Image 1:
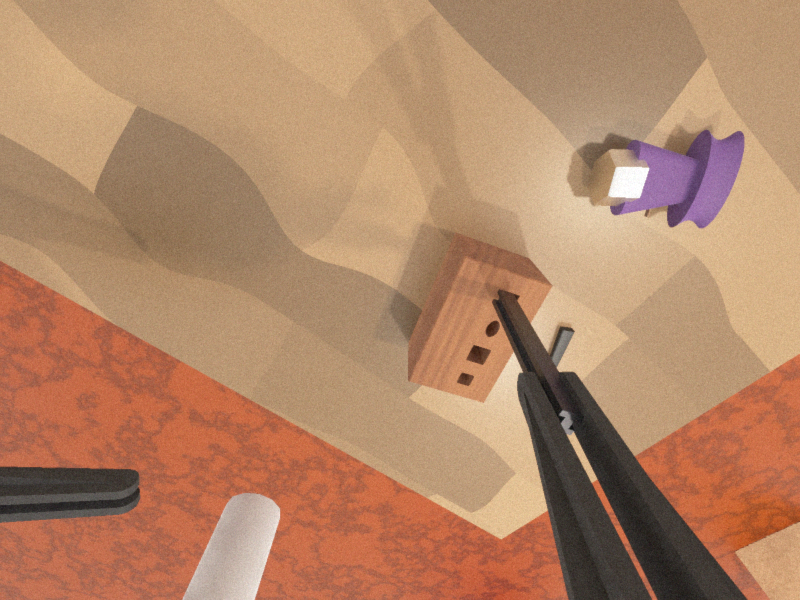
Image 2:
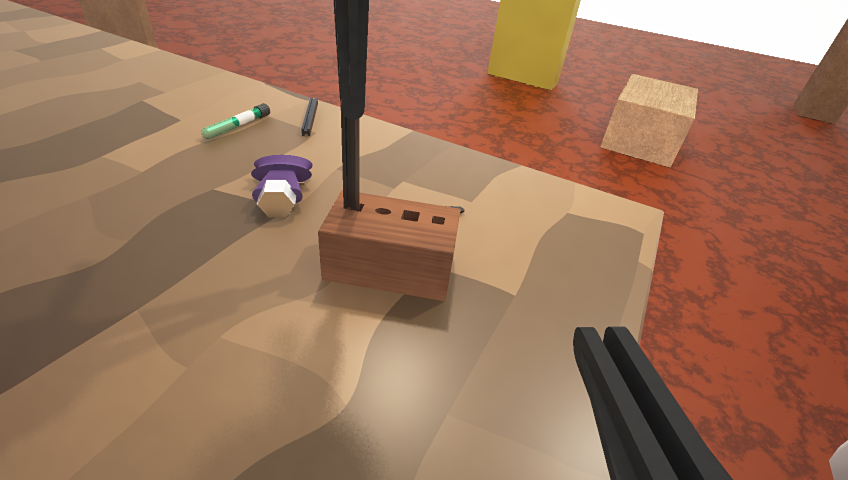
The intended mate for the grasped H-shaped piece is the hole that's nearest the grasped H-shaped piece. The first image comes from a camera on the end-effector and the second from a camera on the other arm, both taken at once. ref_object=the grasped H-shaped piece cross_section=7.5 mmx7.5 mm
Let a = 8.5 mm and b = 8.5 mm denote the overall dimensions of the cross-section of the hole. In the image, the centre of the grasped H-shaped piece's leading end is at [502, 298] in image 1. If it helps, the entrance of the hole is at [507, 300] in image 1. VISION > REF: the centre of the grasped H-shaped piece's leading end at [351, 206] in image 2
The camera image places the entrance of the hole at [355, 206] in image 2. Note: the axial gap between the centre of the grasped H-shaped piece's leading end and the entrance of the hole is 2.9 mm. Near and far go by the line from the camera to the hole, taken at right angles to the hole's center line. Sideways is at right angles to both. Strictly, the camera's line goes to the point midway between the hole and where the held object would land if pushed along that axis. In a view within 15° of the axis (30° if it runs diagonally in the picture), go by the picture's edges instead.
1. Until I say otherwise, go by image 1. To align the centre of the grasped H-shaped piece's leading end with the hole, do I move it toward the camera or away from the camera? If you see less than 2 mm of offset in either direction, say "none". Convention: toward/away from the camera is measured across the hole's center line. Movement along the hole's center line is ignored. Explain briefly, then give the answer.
Image 1: tip at [502, 298], hole at [507, 300]
Image 2: tip at [351, 206], hole at [355, 206]
Let g be the gap along the axis, d the offset away from image 1's camera, and s the offset to the right in image 1
s ≈ -1.7 mm
In image 1 it looks -2.1 mm out along the axis: 0.51 g + 0.86 d + 0.01 s = -2.1
In image 2 it looks 0.3 mm out along the axis: 0.82 g + 0.32 d + 0.47 s = 0.3
Solving: g = 3.0 mm, d = -4.2 mm
So: away
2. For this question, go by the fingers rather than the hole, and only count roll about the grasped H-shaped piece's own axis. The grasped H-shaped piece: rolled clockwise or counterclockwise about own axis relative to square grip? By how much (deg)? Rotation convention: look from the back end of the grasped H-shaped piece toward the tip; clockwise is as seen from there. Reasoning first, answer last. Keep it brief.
Across its tip, its midline runs from [498, 304] to [506, 291]
Square in the fingers, that would run from [501, 305] to [503, 290]
So it's rolled about 23° clockwise
So: clockwise, 23 deg
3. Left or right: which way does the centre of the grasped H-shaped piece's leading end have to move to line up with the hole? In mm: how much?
right, 1.7 mm
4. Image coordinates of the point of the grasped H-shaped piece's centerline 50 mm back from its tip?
[535, 362]
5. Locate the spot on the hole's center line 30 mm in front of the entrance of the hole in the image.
[525, 333]
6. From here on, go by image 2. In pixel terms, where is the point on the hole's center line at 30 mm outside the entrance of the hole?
[355, 162]
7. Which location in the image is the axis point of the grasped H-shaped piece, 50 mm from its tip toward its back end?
[350, 127]
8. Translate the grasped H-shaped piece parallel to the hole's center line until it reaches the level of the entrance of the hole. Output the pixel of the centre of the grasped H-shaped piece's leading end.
[351, 210]
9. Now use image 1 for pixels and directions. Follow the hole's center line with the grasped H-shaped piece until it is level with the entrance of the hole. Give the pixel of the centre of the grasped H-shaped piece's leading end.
[501, 295]
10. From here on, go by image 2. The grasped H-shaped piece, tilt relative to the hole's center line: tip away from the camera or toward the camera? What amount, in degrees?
0 deg
